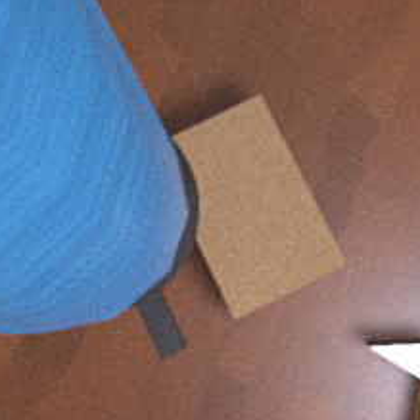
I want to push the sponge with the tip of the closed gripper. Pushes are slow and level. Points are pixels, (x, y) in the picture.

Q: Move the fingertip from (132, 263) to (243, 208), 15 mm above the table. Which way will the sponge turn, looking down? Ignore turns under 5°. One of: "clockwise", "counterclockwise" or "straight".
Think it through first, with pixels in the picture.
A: In the picture, it goes mostly right.
The center of mass is at (246, 205).
The push's line passes through the center of mass.
Pushing right, through the center of mass, slides it with almost no turn.
Answer: straight
